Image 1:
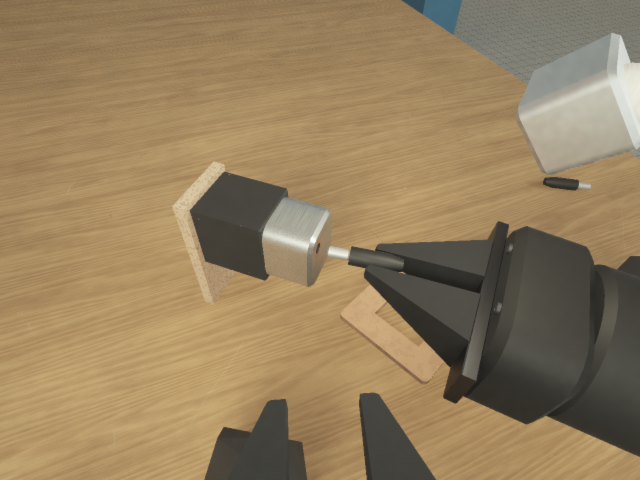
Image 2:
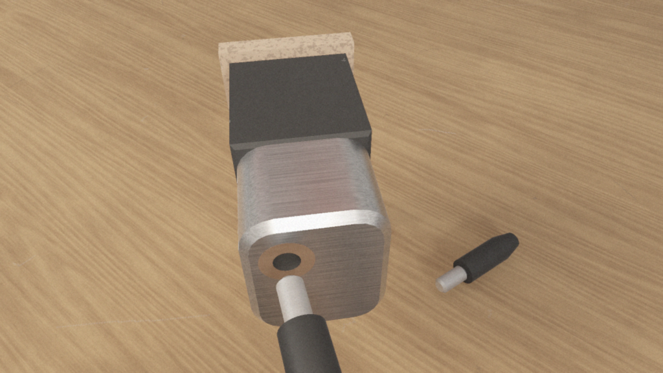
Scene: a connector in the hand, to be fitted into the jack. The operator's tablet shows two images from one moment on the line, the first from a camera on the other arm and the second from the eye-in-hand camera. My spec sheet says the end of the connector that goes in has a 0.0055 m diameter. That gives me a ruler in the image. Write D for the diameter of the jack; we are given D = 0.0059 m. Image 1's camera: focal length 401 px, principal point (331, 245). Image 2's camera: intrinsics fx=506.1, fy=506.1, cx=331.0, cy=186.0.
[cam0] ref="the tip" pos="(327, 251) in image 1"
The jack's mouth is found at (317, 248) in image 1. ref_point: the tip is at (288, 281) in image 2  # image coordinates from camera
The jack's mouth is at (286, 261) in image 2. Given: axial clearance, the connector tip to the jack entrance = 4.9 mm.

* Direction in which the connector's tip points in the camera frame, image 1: [-0.98, -0.19, 0.11]
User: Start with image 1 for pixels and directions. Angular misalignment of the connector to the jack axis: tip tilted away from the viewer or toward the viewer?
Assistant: Toward
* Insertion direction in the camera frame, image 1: [-0.94, -0.28, 0.19]
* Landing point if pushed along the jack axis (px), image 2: (286, 261)
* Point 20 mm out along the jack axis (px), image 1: (357, 260)
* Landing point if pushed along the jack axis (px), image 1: (317, 248)
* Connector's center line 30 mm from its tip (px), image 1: (389, 263)
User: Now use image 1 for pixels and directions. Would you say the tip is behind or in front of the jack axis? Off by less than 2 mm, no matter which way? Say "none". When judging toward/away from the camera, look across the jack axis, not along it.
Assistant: none
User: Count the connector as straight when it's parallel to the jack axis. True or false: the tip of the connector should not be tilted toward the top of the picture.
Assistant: False
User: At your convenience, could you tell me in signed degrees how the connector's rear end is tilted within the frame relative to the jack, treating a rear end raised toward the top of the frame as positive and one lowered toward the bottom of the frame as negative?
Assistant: +5°
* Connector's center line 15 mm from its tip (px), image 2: (306, 348)
